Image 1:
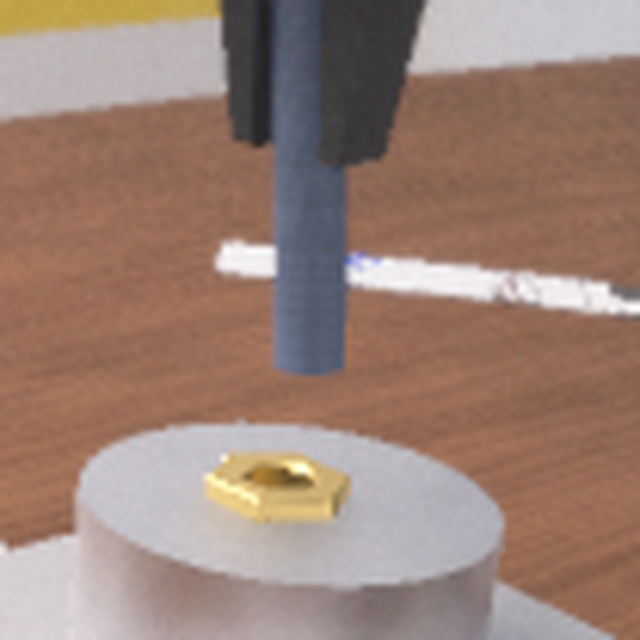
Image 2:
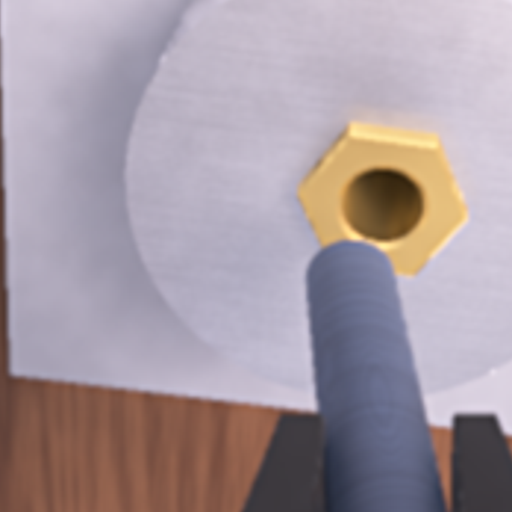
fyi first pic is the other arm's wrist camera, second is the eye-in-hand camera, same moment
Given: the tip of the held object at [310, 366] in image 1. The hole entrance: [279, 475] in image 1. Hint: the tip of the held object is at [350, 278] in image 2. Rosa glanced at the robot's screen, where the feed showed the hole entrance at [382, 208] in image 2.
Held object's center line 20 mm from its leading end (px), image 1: [310, 218]
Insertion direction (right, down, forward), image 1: [-0.04, 0.90, 0.44]
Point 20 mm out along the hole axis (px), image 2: [382, 297]
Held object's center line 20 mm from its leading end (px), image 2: [367, 390]
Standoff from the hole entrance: 17 mm
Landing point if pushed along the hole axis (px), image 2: [354, 205]
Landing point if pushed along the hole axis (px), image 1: [297, 483]

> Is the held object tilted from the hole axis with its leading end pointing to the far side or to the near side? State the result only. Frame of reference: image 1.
Near side

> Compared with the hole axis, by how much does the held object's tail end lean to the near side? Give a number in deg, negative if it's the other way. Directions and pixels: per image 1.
-3

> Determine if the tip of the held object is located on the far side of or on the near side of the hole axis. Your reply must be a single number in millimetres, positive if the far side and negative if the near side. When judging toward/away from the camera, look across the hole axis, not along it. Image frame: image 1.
-2

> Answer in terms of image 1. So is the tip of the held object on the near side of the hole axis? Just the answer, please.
Yes

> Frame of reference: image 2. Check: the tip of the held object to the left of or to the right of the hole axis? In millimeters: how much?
3 mm left
